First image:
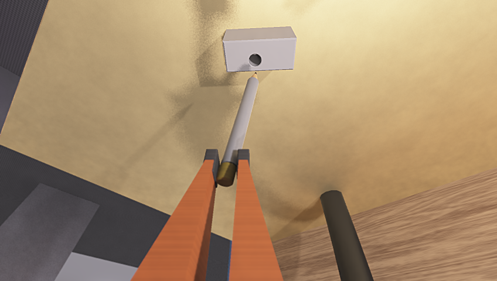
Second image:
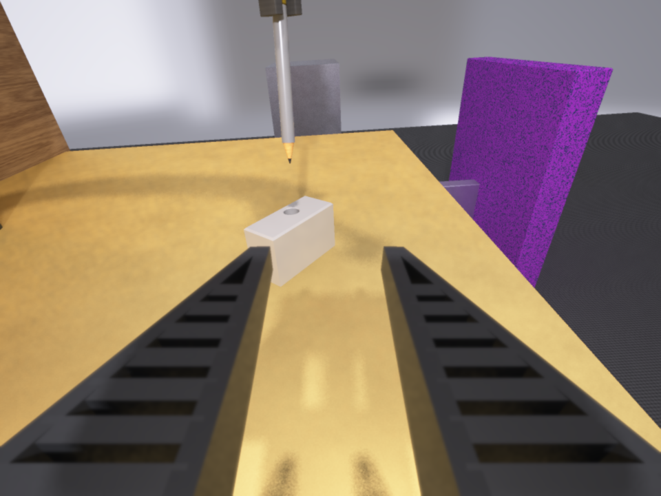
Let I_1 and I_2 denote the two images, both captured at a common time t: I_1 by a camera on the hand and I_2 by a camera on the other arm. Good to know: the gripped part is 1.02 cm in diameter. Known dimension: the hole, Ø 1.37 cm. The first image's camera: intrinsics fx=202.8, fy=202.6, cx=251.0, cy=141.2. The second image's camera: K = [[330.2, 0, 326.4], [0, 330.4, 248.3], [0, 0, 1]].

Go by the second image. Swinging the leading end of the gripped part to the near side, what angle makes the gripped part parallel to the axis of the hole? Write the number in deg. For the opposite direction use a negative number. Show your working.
If it were straight, the gripped part would be seen about 73° from end-on
It's seen about 84° from end-on
Its back end leans 84 - 73 = 11° to the far side, so its leading end points to the near side
=> -11
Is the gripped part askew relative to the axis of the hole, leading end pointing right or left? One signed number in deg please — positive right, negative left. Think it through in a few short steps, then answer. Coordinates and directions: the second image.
Leading end at [290, 163]
50 mm back along its center line: [285, 94]
If it were straight, that would be at [282, 94]
The difference has a component of 3.3 px right
At about 1.38 px/mm, that's 3.3 / 1.38 = 2.4 mm
Its back end leans asin(2.4 / 50) = 3° that way, so its leading end points left
=> -3
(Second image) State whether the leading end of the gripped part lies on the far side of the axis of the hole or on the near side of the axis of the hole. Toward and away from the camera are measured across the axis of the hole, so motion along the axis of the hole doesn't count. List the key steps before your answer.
The second image: leading end at [290, 163], hole at [291, 211]
The first image: leading end at [255, 72], hole at [255, 60]
Let g be the gap along the axis, d the offset away from the second image's camera, and s the offset to the right in the second image
s ≈ 3.6 mm
In the second image it looks 37.5 mm out along the axis: 0.9 g + 0.43 d = 37.5
In the first image it looks 0.4 mm across the axis (right is positive): -0.71 d - 0.71 s = 0.4
Solving: g = 43.7 mm, d = -4.2 mm
=> near side
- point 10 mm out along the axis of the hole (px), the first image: [255, 64]
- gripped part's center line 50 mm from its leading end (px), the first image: [245, 107]
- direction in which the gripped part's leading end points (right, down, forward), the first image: [0.17, -0.75, 0.64]
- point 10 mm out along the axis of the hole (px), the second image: [290, 200]
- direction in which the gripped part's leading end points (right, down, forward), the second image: [0.03, 0.93, 0.36]
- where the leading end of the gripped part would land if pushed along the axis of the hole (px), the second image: [295, 212]
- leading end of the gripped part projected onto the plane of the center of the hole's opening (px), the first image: [255, 55]
